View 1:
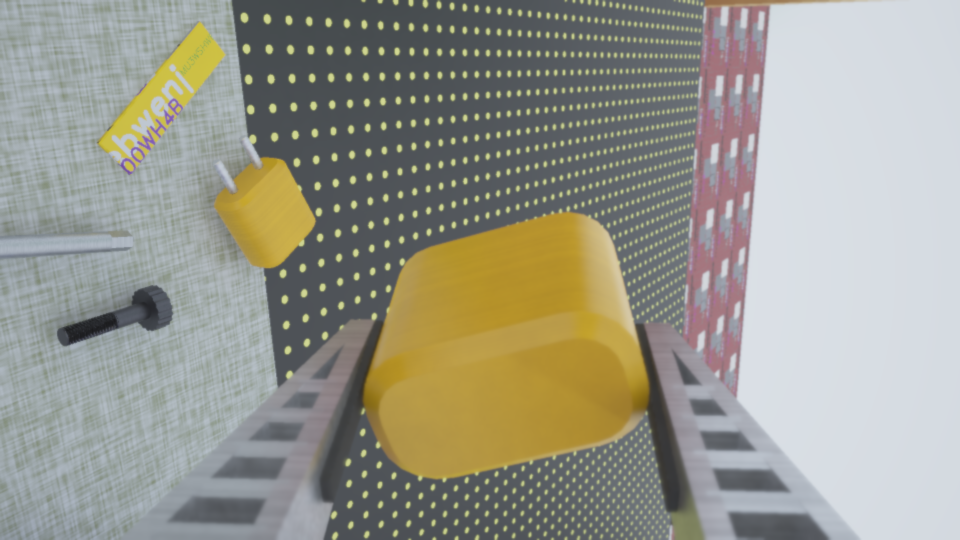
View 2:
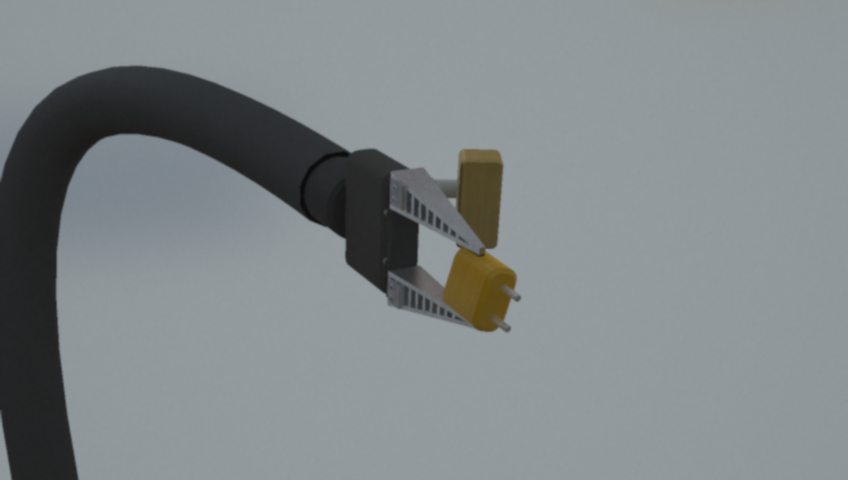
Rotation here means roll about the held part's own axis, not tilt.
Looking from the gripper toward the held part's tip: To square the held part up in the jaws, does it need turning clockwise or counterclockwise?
Clockwise

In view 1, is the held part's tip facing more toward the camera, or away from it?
Away

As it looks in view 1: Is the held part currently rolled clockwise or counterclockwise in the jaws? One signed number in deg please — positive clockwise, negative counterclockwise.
-16
